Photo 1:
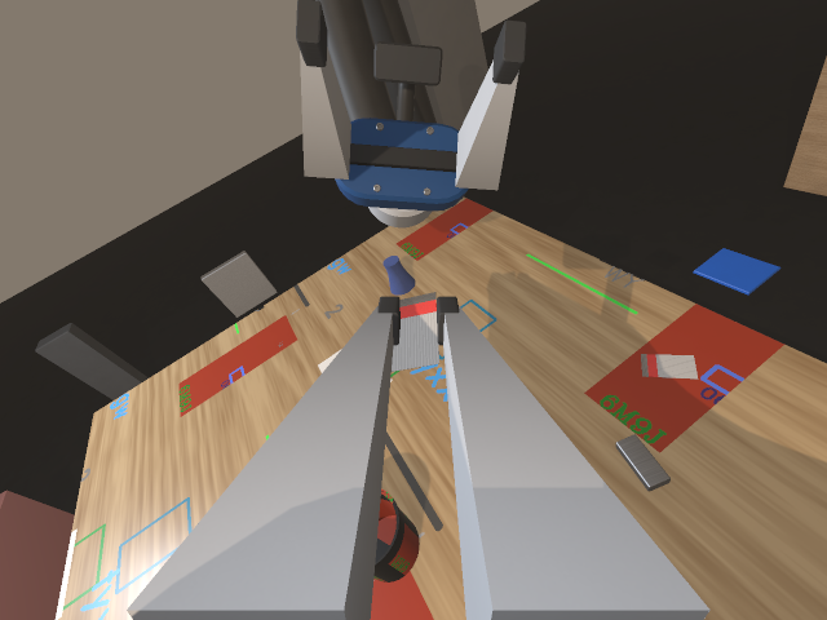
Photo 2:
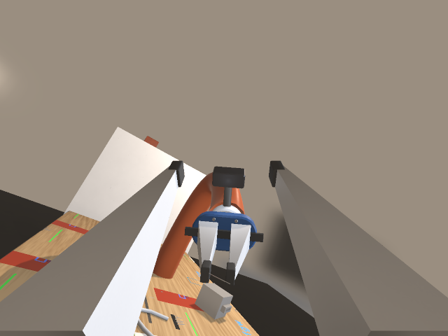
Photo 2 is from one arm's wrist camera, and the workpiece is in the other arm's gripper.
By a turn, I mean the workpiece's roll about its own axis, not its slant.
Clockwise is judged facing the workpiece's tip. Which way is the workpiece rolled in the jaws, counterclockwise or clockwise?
Clockwise
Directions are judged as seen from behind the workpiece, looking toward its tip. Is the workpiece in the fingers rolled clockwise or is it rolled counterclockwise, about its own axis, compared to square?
Counterclockwise
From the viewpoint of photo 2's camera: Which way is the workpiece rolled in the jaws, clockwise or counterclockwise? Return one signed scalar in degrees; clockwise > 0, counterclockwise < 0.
19
